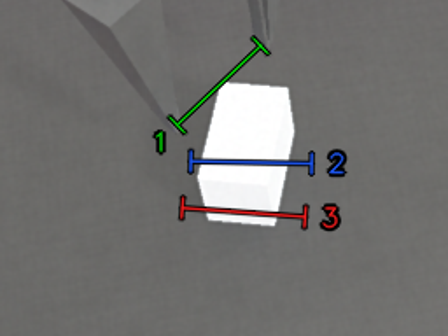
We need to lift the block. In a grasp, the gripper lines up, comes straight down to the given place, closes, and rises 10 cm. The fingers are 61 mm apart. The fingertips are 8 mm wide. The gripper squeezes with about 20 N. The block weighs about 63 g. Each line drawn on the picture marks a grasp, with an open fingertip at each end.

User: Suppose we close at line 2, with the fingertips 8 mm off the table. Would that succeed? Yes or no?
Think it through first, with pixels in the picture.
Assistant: Open fingertips: (190, 161) and (311, 163)
Way in: clear.
The fingers overlap it by 29 mm from their tips.
Width at the pads: 33 mm
Once gripped, the pads press on it about 5° from head-on.
Weight: about 63 g
Center of mass: (247, 154), 2 mm horizontally from the middle of where it's gripped
The pads can hold that.
Answer: Yes
